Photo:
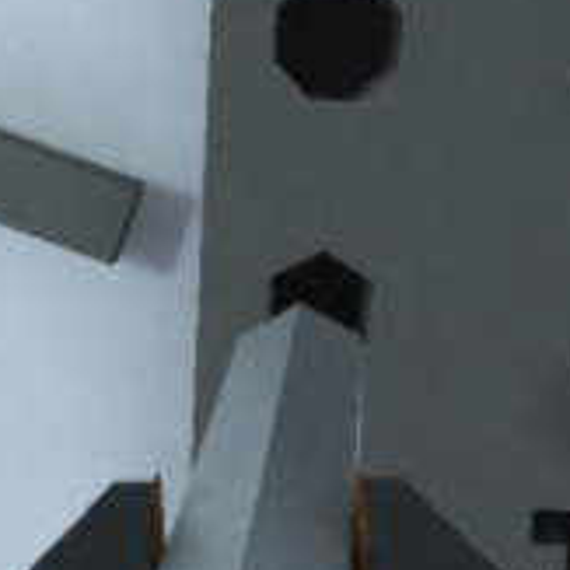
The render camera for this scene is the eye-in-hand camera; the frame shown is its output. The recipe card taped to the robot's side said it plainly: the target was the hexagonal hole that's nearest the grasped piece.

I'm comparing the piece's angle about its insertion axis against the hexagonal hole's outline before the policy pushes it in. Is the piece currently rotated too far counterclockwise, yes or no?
Yes.

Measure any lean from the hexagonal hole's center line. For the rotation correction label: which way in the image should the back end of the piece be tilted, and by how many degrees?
Right, 3°

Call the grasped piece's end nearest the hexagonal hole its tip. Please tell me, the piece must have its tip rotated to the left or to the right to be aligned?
To the left.

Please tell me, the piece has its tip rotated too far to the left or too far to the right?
Too far to the right.

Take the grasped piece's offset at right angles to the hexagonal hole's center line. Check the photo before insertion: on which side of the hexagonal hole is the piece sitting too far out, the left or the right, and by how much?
The left, 3.5 mm

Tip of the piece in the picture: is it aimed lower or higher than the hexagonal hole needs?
higher

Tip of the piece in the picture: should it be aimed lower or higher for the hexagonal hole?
lower
